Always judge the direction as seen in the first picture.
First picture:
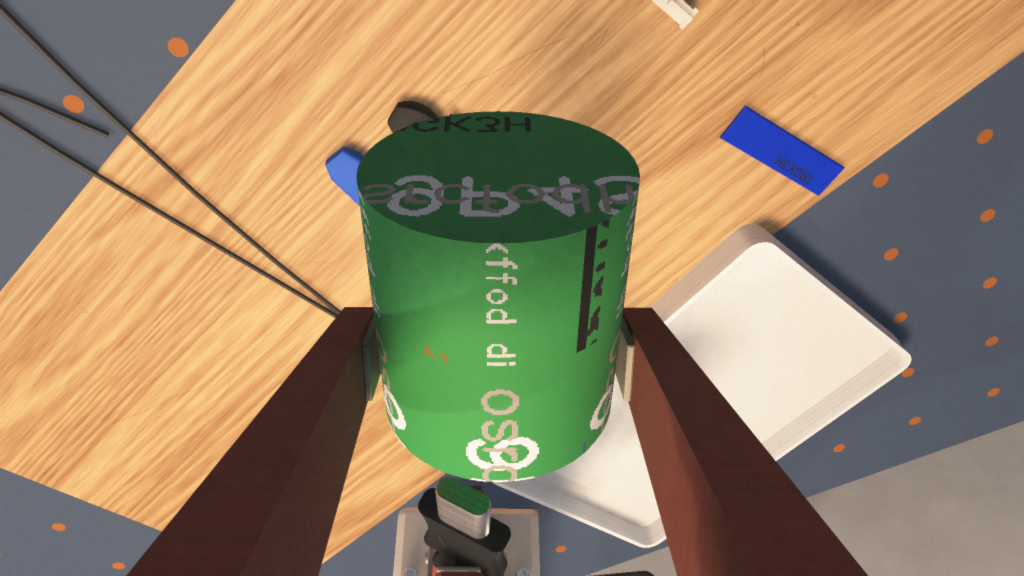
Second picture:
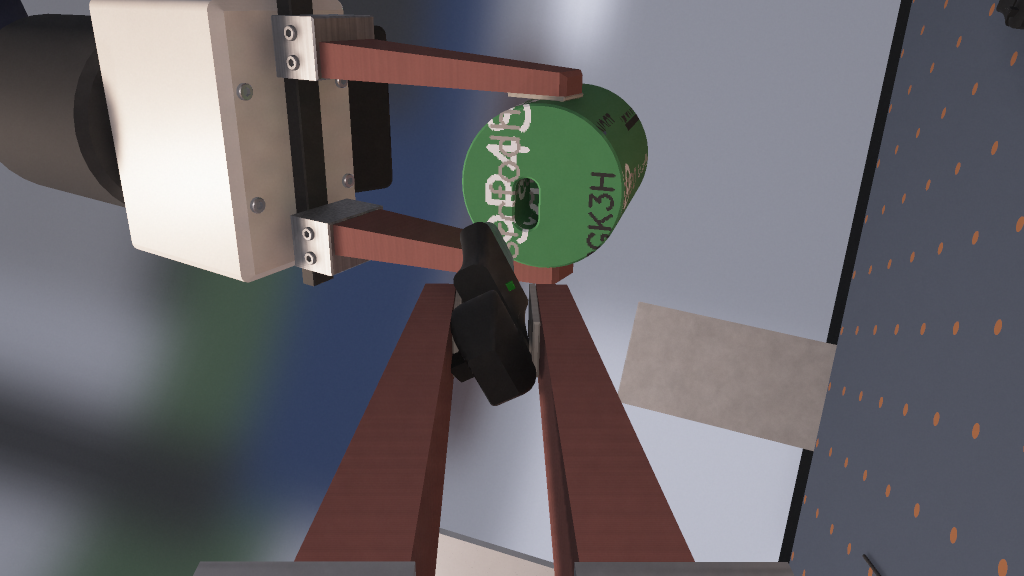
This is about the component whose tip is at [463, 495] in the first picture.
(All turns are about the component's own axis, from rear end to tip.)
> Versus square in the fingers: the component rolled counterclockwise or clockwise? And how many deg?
clockwise, 26.9 degrees
